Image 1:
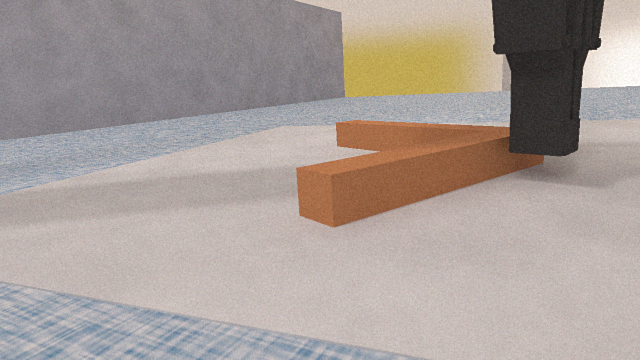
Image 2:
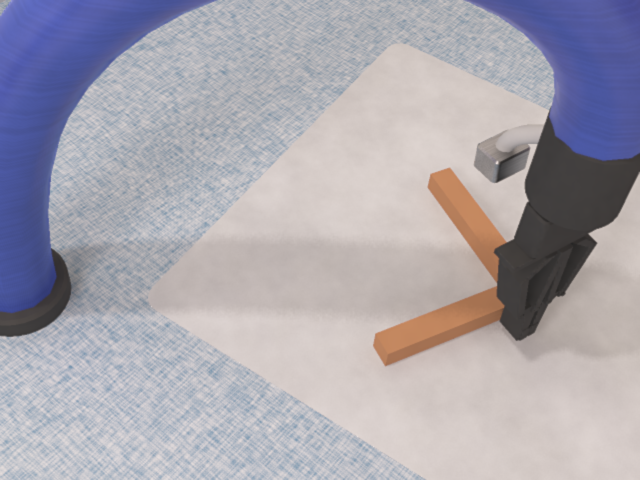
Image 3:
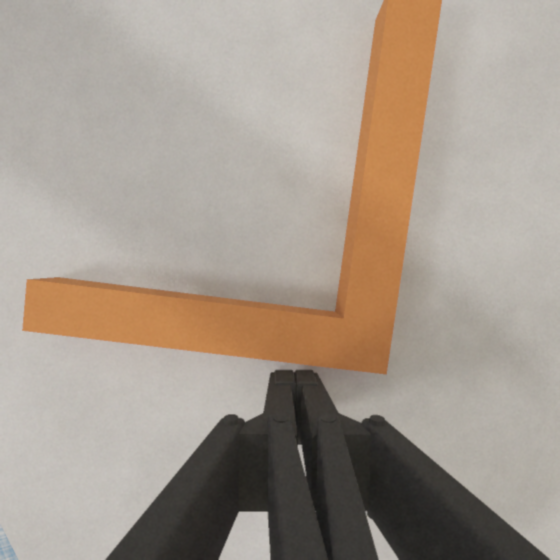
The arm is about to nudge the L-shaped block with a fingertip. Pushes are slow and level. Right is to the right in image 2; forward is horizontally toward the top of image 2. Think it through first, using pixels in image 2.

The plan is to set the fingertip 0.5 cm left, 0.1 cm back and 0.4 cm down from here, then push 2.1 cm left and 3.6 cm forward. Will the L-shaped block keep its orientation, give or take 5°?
Center of mass: (467, 274)
Path: (510, 329) to (482, 294)
Looking along the push, its line passes 0.1 cm left of the center of mass.
That leaves almost no lever to turn it.
Answer: Yes.
